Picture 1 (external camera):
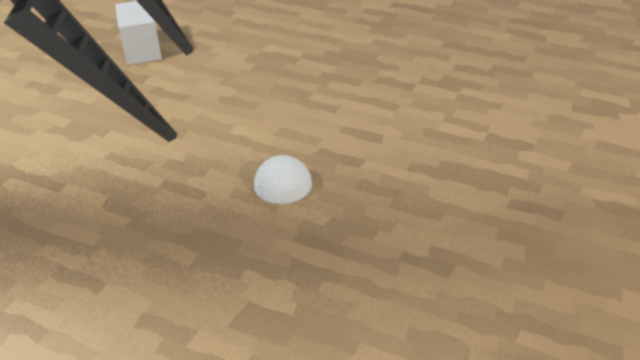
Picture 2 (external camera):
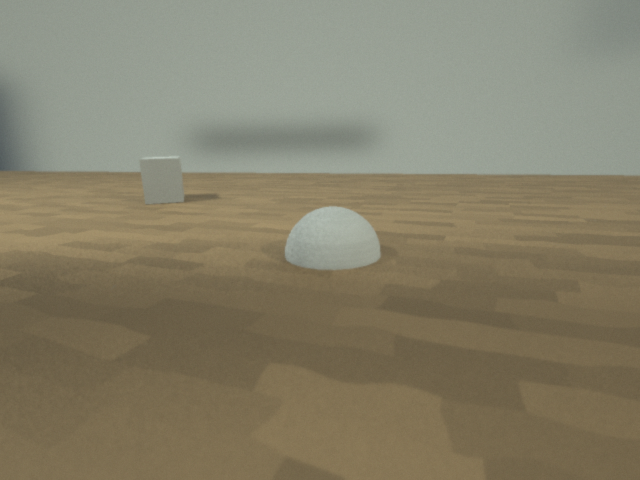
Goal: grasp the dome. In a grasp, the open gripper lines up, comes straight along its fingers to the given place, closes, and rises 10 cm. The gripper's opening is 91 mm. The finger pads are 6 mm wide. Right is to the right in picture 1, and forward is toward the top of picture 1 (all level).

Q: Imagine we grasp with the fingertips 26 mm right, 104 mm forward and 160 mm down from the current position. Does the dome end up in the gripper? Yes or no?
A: No
